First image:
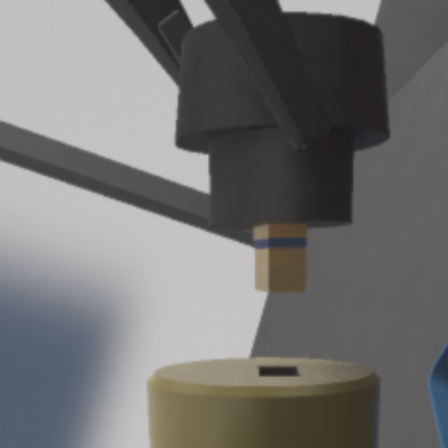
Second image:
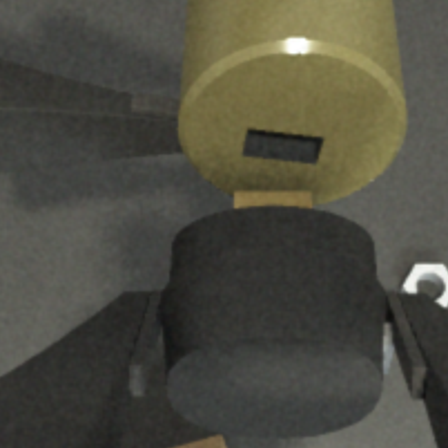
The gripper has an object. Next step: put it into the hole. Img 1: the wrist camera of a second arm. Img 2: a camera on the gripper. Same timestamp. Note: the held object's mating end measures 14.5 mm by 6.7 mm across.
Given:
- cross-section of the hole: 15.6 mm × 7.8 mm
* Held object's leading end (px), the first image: (279, 290)
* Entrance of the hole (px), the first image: (278, 370)
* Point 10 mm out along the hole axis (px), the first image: (278, 318)
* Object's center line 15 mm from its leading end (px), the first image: (279, 205)
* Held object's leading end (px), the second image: (272, 202)
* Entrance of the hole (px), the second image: (282, 146)
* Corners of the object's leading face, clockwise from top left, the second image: (235, 191), (309, 191), (307, 213), (236, 213)
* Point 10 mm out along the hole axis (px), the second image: (283, 183)
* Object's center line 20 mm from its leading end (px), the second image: (272, 287)
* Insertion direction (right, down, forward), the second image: [0.02, -0.82, 0.58]
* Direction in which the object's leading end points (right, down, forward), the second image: [0.02, -0.82, 0.58]
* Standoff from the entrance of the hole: 15.2 mm
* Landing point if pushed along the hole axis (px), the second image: (271, 145)
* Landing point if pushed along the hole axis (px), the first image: (278, 372)
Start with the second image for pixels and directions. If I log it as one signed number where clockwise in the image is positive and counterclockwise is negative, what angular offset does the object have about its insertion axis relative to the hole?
-9°
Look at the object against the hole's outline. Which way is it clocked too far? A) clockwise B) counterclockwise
B
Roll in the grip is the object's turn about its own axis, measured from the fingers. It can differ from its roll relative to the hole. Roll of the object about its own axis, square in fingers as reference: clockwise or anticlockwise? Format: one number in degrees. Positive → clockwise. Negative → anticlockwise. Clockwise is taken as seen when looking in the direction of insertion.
0
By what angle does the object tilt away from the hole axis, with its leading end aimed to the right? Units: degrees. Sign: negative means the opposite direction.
0
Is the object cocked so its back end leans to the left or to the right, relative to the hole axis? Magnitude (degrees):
0 degrees
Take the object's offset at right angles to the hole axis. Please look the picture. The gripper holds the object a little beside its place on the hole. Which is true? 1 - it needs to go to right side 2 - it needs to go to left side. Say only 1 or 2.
1
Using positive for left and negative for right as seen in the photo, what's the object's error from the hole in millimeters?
+2.2 mm
